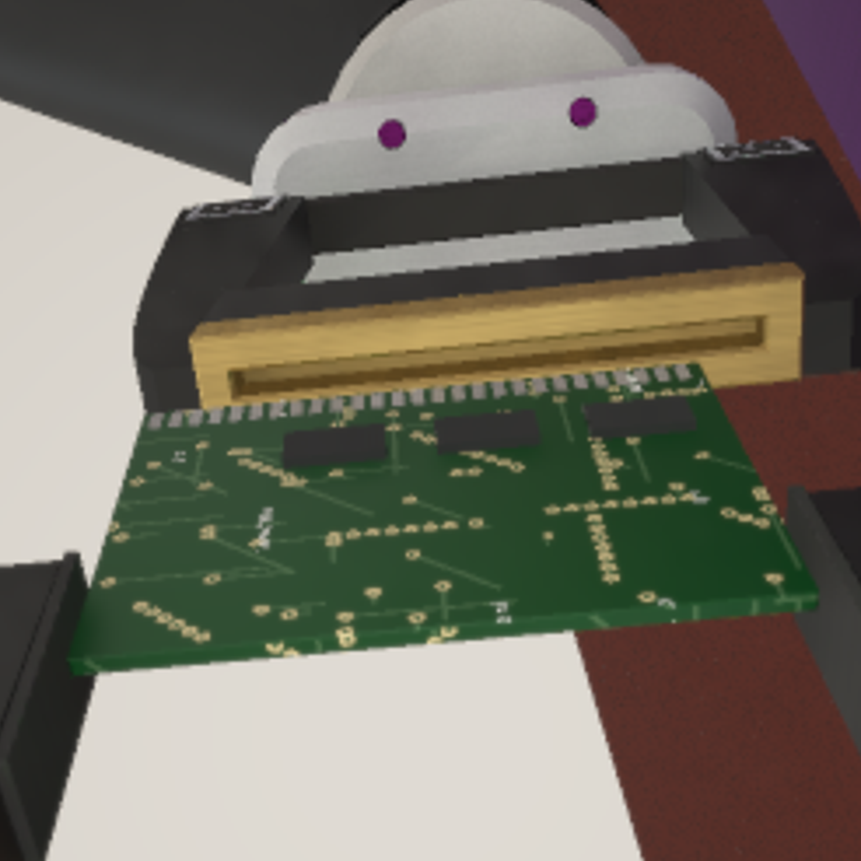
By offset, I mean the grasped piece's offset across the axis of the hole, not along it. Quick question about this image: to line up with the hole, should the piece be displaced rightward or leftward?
It should be displaced rightward.
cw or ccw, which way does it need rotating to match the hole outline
ccw
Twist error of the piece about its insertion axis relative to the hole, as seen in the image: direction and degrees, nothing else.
clockwise 2°
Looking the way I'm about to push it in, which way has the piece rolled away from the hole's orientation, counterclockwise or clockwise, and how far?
Clockwise, 2°.
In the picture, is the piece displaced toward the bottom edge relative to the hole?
Yes
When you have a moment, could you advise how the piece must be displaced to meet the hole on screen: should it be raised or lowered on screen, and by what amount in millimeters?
Raised, 0.8 mm
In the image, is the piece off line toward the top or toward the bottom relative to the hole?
Toward the bottom
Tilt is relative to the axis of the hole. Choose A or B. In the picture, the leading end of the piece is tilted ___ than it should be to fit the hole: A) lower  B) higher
B
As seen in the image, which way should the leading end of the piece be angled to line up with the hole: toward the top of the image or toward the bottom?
bottom
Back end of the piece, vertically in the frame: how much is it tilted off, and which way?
6°, down
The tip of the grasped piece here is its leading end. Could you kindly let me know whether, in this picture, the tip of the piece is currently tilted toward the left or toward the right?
The tip is tilted toward the left.
